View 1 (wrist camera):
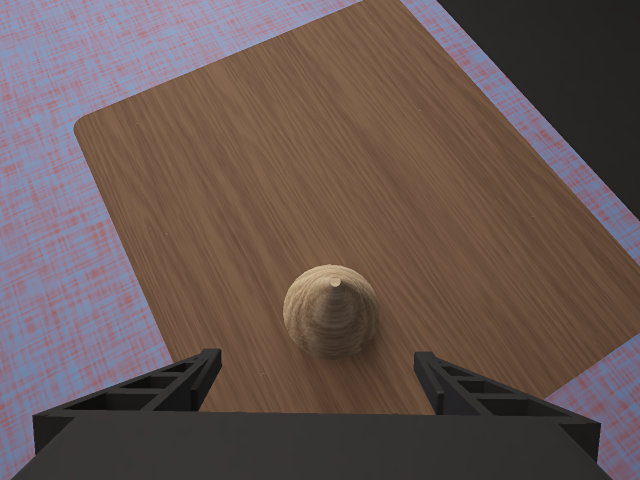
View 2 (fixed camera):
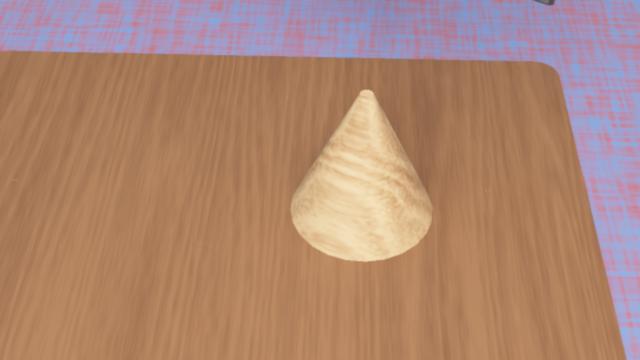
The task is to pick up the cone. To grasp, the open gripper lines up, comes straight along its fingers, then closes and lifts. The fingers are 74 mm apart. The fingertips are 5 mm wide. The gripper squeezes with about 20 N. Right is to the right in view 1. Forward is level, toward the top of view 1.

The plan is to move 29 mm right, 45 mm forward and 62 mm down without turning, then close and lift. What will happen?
It's held firmly, and lifts cleanly.

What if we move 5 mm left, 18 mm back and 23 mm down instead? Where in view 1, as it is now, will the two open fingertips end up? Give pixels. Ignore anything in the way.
(217, 409) and (394, 411)

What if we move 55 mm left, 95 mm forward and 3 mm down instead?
(125, 154) and (281, 156)

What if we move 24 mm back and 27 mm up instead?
(197, 429) and (438, 432)
